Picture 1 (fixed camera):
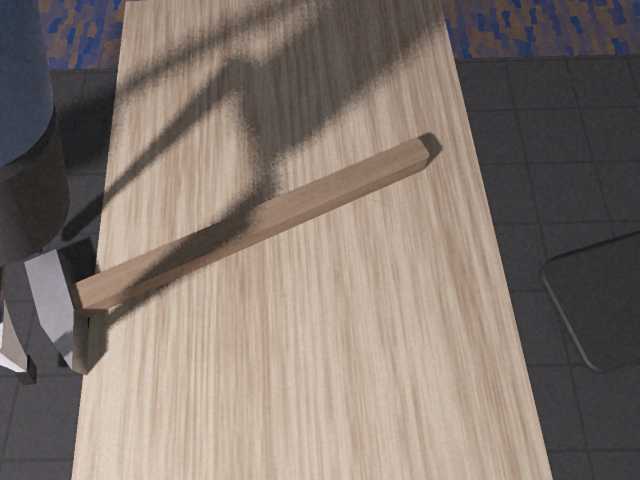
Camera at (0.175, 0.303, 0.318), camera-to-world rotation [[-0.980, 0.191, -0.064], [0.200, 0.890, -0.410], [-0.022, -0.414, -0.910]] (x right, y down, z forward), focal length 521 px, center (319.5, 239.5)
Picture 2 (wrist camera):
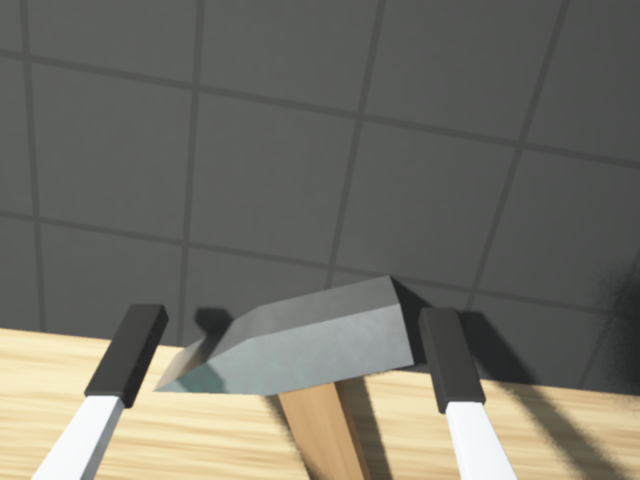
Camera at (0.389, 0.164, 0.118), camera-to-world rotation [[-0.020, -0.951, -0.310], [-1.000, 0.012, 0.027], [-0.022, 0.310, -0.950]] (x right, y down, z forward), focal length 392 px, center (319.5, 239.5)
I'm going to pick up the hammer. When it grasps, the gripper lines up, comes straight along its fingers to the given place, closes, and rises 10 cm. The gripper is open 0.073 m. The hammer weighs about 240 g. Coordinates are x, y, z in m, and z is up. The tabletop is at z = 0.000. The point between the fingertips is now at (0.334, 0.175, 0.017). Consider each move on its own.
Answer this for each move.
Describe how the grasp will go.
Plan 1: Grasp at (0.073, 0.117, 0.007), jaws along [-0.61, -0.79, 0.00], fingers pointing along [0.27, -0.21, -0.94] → It slips out as the fingers close.
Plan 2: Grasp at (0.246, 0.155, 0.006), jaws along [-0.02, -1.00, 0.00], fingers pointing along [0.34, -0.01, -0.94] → It swings in the fingers, since they grip too far from its center of mass.
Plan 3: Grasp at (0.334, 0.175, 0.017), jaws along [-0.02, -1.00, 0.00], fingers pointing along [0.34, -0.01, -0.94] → It slips out as the fingers close.
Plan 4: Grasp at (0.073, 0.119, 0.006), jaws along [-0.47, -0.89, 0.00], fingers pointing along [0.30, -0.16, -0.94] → It slips out as the fingers close.
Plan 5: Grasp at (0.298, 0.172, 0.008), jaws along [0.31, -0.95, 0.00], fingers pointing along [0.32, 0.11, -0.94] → It's held firmly, and lifts cleanly.
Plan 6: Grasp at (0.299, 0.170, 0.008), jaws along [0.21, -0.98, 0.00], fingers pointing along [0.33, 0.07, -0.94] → It's held firmly, and lifts cleanly.
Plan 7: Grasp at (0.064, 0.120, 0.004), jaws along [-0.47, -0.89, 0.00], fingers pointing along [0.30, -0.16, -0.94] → The fingers miss it, and close on air.
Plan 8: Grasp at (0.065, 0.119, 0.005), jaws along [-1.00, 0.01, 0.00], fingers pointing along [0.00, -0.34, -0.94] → A finger hits the hammer on the way in.
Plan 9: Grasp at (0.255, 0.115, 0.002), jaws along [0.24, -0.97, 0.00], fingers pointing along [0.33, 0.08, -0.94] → A finger hits the hammer on the way in.
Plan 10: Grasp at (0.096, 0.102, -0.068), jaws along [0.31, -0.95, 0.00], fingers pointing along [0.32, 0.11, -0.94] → A finger hits the table on the way in.
